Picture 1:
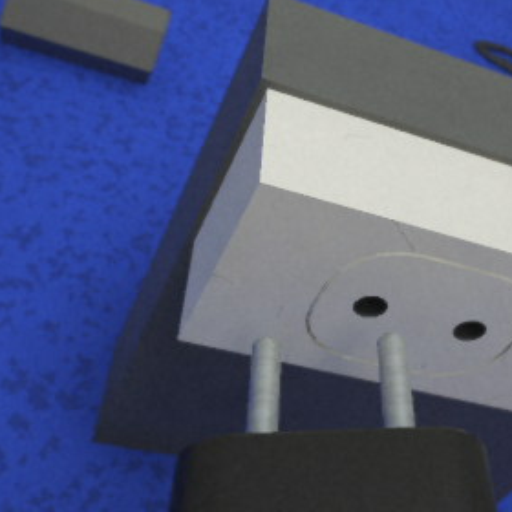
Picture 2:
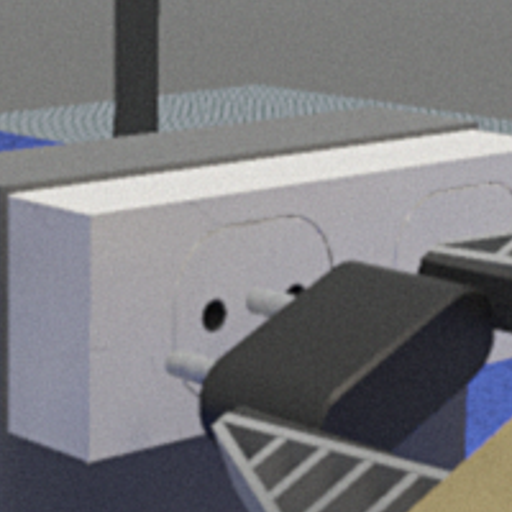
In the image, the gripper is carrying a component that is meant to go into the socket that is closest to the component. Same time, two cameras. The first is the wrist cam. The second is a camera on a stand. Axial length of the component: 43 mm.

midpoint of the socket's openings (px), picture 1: [420, 319]
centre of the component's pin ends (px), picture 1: [329, 341]
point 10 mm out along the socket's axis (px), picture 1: [428, 374]
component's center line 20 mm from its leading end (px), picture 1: [331, 477]
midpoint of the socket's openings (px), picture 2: [255, 307]
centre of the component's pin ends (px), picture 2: [213, 330]
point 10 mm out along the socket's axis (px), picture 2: [296, 318]
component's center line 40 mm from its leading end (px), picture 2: [395, 381]
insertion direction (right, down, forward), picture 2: [-0.66, -0.15, 0.74]
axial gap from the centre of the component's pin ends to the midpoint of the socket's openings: 8.3 mm
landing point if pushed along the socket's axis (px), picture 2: [179, 321]
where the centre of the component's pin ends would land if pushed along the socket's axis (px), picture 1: [328, 295]

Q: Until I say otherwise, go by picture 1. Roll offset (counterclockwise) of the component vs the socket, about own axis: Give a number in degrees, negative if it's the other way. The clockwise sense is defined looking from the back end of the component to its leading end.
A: 24

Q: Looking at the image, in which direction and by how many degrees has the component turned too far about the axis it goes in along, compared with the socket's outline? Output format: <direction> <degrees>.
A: counterclockwise 24

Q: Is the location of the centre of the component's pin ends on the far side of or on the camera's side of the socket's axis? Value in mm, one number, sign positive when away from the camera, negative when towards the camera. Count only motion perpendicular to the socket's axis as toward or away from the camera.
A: -8.4

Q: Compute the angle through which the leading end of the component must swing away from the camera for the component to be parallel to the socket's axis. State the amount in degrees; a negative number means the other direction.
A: 0

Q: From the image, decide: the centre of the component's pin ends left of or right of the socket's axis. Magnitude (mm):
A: left, 15.0 mm

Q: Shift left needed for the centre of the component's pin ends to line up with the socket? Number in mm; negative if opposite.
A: -15.0

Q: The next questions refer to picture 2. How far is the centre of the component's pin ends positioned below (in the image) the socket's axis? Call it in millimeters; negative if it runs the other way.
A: 5.5

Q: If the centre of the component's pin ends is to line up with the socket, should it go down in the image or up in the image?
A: up
